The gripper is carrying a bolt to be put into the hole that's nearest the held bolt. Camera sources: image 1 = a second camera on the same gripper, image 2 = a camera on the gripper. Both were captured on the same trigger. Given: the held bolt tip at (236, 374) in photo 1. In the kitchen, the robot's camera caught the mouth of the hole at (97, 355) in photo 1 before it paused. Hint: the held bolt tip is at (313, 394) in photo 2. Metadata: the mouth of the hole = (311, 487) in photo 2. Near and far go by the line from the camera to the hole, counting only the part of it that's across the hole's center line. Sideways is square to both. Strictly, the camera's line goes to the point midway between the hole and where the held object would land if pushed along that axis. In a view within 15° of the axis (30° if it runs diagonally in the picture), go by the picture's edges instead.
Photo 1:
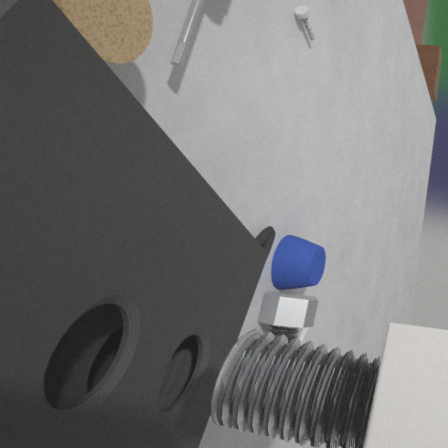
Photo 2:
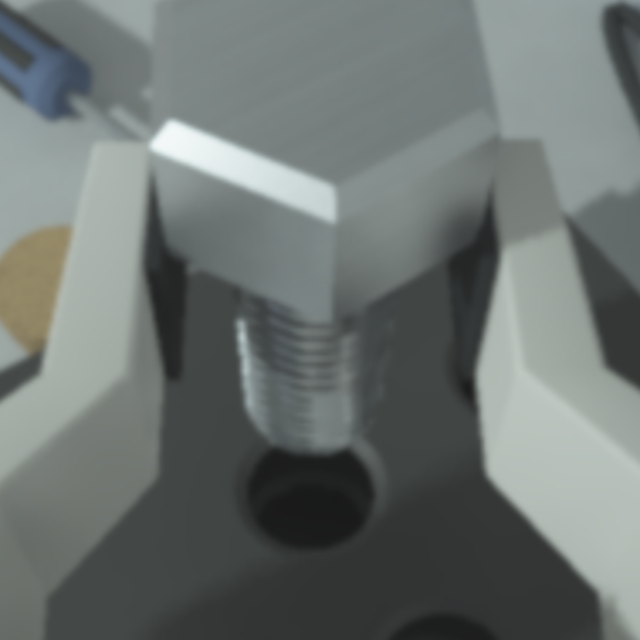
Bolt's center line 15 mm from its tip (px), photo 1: (301, 389)
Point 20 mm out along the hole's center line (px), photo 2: (312, 432)
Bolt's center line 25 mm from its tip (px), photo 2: (315, 306)
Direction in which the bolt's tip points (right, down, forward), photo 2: [0.01, 0.55, 0.83]
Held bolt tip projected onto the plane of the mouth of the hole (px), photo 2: (311, 483)
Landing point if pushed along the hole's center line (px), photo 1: (100, 352)

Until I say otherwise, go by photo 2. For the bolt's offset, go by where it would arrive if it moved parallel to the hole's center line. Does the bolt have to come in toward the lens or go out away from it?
in

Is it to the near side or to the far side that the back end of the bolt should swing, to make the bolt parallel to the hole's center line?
Far side

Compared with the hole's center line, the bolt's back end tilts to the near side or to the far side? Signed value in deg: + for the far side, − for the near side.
-3

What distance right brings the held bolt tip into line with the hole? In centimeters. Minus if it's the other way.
0.0
